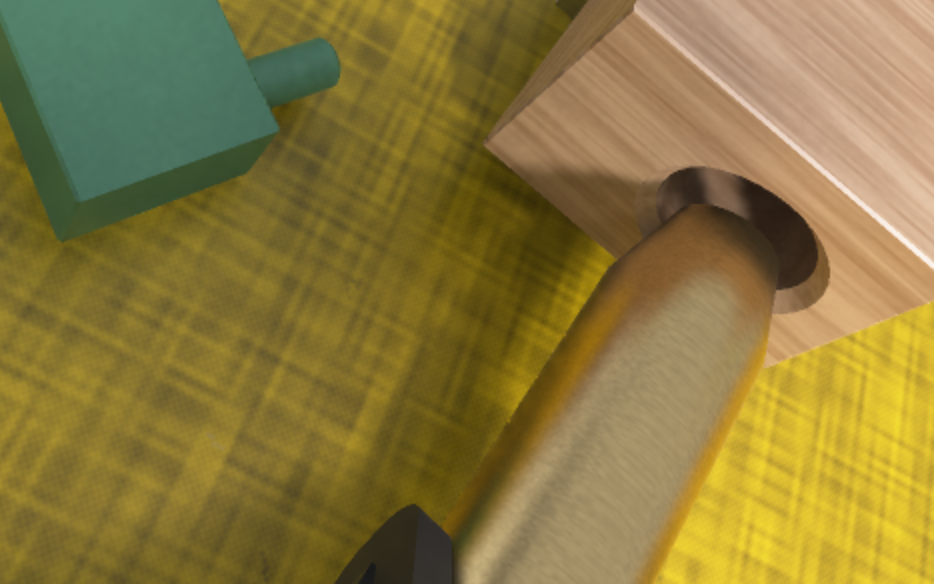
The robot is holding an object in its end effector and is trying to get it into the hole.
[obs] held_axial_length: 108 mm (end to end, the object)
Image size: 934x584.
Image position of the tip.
(723, 247)
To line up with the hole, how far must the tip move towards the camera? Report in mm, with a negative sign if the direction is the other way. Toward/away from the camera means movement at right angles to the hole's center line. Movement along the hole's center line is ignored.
0.1
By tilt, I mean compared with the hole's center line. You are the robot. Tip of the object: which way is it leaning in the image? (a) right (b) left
a
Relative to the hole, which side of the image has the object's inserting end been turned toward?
Right
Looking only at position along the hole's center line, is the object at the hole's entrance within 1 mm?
yes
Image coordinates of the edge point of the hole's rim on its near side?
(752, 194)
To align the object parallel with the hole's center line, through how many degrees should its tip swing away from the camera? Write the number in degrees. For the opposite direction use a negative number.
0
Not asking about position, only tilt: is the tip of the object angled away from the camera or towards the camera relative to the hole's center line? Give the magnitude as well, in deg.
0°
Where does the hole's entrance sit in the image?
(728, 242)
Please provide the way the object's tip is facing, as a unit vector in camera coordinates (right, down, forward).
[0.53, -0.57, 0.63]
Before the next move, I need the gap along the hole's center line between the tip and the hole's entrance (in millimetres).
0.9 mm
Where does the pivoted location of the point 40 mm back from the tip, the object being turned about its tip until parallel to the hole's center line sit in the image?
(560, 567)
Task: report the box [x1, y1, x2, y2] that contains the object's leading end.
[670, 203, 779, 290]
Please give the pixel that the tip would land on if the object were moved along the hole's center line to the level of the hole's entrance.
(726, 241)
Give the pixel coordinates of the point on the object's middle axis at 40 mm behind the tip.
(545, 556)
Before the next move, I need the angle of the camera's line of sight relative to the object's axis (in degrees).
54°
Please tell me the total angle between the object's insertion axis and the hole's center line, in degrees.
2°
